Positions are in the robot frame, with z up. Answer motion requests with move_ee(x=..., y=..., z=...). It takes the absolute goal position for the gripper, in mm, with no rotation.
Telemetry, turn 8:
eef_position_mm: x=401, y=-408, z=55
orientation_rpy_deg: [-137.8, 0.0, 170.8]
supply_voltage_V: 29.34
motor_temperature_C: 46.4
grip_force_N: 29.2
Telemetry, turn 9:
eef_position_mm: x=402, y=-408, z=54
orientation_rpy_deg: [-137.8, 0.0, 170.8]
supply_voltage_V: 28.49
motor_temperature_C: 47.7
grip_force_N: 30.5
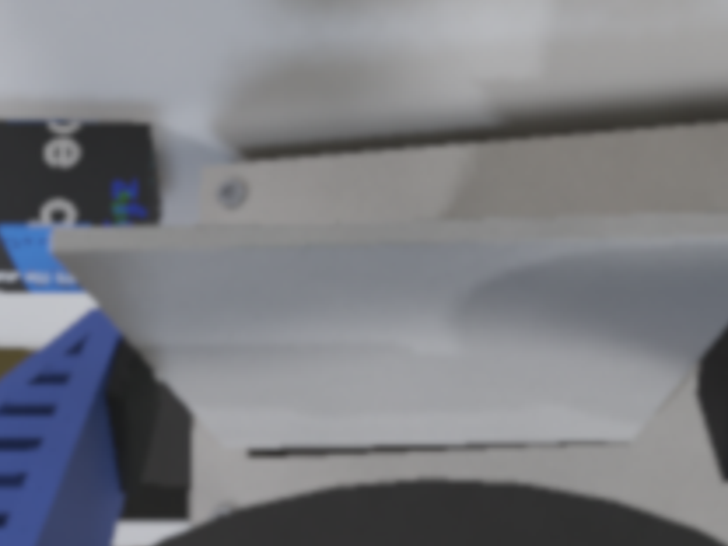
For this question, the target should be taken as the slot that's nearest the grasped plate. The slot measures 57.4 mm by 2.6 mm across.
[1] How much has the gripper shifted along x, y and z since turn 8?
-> x=1, y=0, z=-1

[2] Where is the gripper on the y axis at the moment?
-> -408

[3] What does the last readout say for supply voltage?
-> 28.49 V

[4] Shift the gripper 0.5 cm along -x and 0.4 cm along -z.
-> move_ee(x=397, y=-408, z=50)
